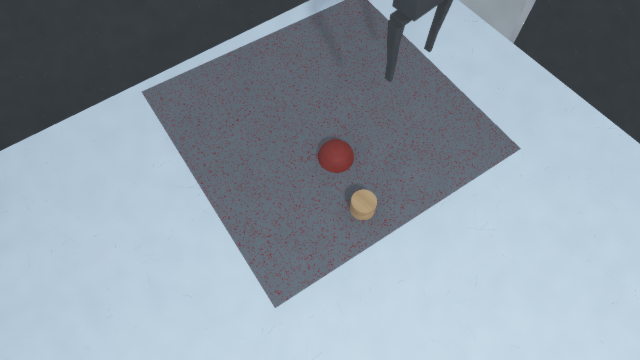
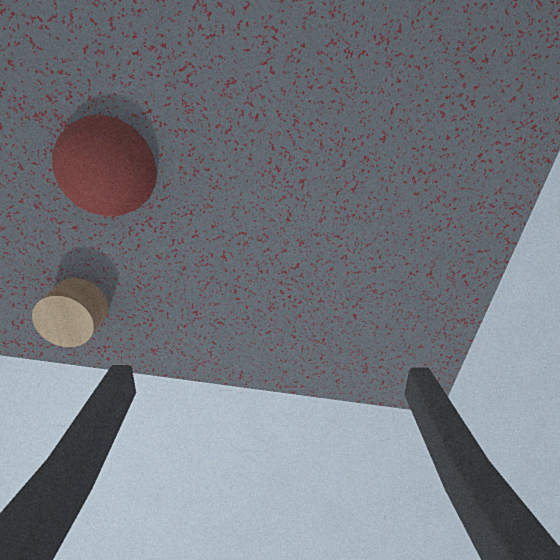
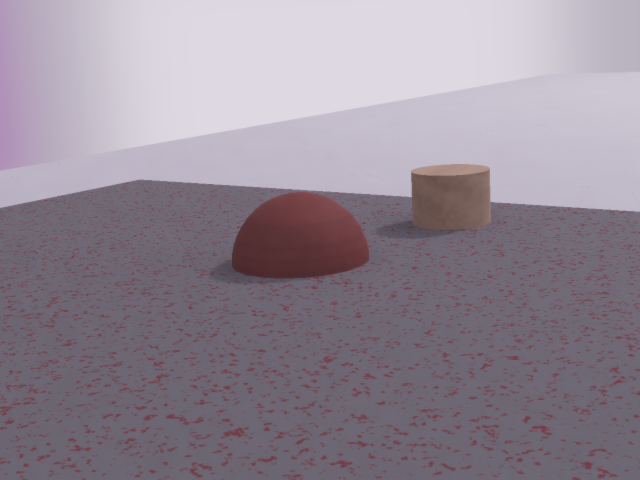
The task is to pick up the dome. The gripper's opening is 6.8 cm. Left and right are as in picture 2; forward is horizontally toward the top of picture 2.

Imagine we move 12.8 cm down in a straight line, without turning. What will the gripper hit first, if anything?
Nothing
